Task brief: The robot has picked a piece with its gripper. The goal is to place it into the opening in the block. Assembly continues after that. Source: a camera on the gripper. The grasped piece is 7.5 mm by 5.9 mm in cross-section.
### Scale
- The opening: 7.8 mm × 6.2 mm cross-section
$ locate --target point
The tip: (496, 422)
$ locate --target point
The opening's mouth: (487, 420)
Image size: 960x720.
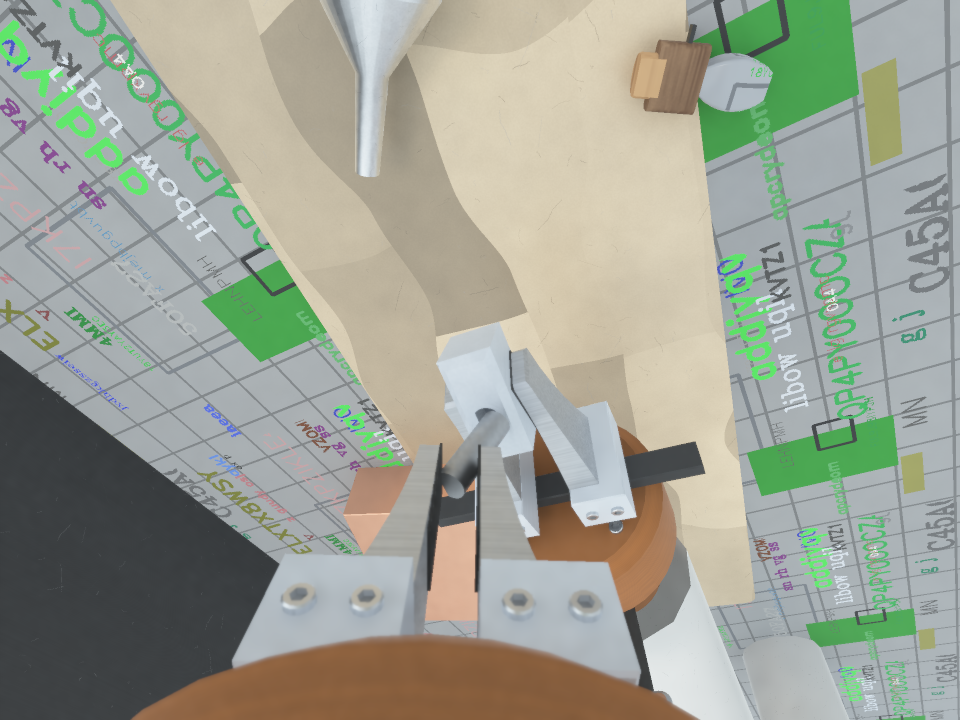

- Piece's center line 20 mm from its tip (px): (458, 474)
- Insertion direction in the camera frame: [0.16, -0.42, 0.89]
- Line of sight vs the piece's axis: 48 degrees
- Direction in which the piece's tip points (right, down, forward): [0.46, -0.51, 0.73]
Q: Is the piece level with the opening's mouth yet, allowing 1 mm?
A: Yes
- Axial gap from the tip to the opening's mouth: 1 mm
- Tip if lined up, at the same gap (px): (486, 422)
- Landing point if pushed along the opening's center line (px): (497, 421)
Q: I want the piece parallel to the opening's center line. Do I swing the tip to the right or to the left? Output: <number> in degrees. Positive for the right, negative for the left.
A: -16
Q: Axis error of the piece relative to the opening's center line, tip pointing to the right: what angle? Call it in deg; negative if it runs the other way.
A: 16
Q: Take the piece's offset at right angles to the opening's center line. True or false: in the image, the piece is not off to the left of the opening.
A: True
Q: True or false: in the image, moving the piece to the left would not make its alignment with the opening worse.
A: True
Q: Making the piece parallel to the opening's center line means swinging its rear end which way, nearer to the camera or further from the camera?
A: Nearer
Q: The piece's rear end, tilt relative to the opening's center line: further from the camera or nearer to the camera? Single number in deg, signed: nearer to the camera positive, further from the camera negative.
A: -13
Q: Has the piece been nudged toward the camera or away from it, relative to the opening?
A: Toward it
